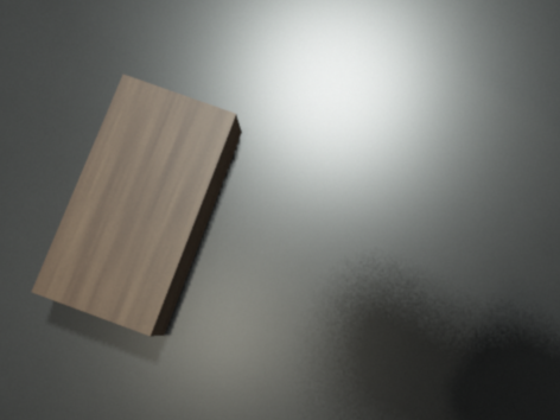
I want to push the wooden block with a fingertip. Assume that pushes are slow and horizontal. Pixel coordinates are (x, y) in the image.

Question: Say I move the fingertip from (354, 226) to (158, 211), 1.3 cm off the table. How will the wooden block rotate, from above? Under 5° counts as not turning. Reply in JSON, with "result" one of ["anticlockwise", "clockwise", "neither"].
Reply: {"result": "neither"}
